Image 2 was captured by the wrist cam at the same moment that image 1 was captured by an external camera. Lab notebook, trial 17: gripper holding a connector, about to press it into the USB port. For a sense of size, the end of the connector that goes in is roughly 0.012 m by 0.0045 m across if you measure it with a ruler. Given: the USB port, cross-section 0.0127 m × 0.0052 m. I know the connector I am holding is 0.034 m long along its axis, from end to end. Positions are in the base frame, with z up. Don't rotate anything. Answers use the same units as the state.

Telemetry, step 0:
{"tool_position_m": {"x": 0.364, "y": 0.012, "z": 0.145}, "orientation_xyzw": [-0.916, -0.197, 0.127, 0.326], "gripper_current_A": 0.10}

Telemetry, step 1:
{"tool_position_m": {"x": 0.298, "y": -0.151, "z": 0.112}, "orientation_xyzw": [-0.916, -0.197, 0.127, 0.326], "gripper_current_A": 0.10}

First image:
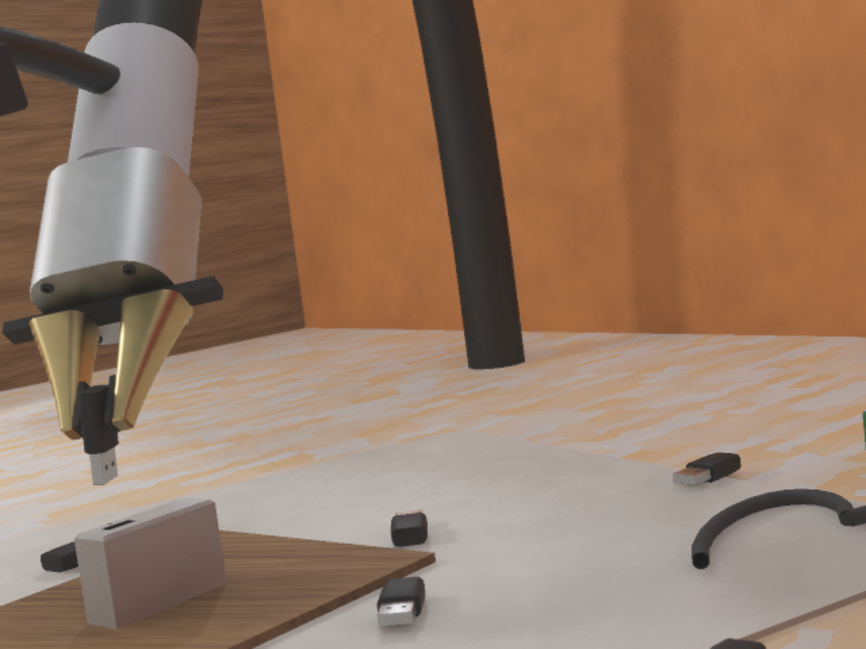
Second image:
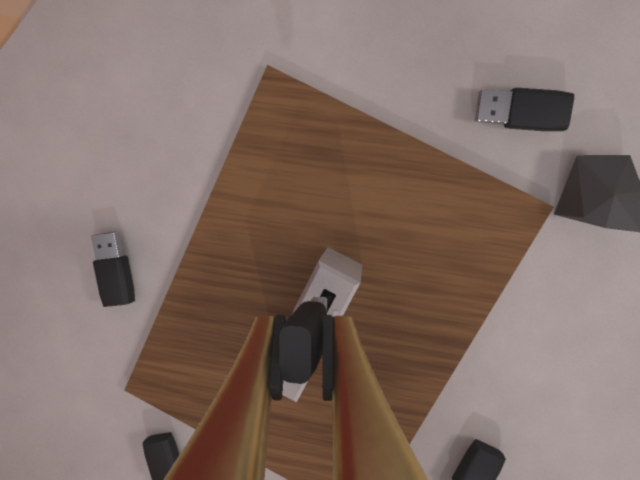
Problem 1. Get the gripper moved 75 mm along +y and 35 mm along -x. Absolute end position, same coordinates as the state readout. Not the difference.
{"x": 0.263, "y": -0.076, "z": 0.112}

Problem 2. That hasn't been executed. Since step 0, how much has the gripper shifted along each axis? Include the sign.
{"x": -0.066, "y": -0.163, "z": -0.033}
